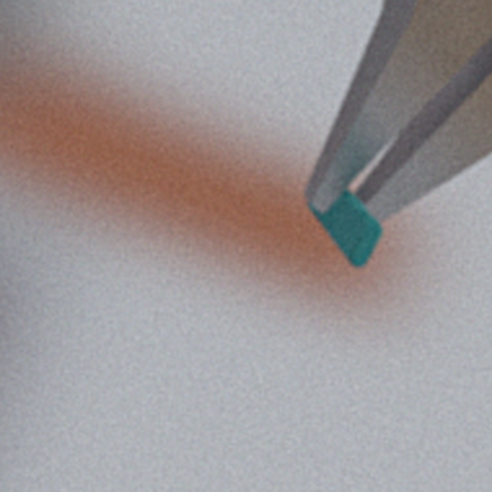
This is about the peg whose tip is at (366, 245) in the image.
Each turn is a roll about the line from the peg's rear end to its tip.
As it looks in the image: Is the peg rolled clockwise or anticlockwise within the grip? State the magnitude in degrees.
15 degrees anticlockwise

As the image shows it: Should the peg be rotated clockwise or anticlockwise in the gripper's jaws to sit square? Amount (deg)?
15 degrees clockwise
